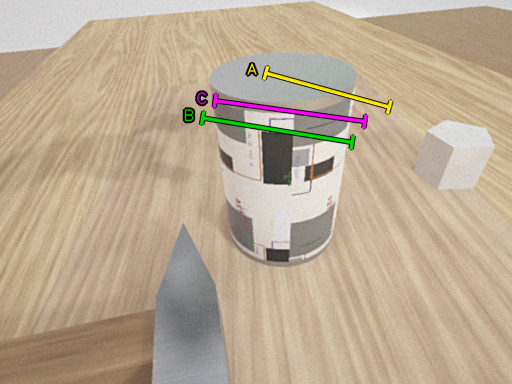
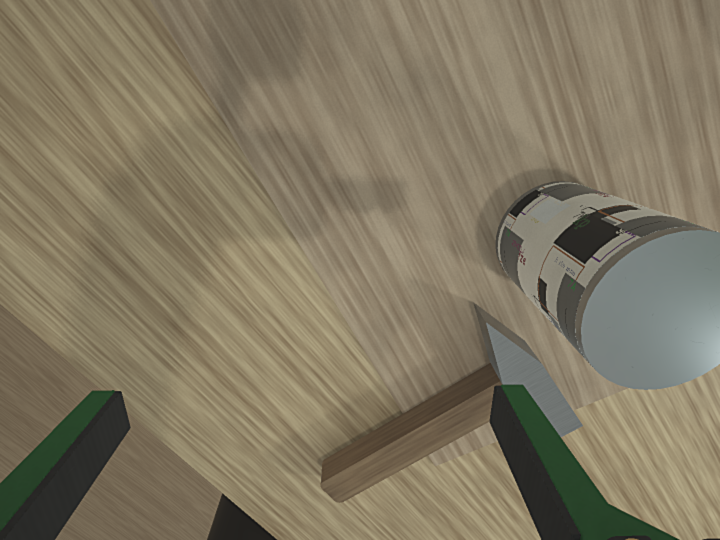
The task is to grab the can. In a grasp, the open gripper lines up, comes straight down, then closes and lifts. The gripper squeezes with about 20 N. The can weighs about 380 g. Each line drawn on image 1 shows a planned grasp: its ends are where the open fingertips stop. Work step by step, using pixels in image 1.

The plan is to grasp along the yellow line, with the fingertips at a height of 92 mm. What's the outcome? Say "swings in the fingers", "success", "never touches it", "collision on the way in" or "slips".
Open fingertips: (265, 73) and (389, 107)
Way in: clear.
The fingers overlap it by 18 mm from their tips.
They meet a corner or a slope.
That's too steep for friction to hold.
Answer: slips
